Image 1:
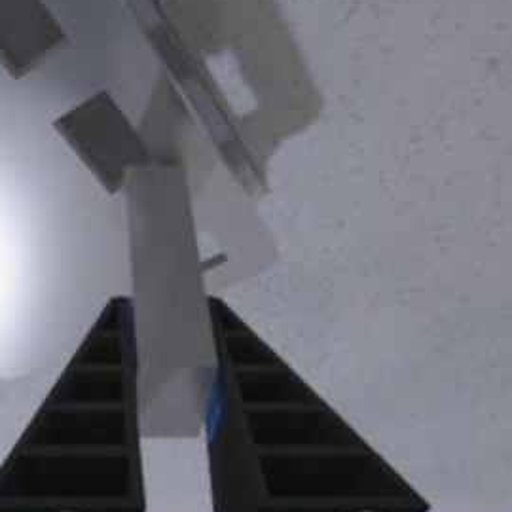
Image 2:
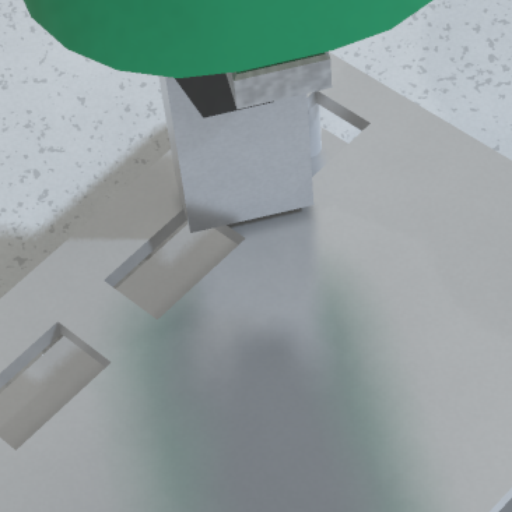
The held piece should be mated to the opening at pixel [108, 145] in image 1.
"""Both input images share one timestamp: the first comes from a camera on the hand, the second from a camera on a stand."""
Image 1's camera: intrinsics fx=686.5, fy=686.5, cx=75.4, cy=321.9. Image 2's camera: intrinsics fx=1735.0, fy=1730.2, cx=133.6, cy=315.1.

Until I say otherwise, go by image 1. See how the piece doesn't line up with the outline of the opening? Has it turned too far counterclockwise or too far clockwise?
clockwise

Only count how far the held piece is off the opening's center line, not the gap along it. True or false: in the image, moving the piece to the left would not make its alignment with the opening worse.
True

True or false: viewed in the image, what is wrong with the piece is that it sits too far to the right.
True

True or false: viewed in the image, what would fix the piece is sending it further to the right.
False

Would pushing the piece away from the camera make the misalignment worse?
Yes
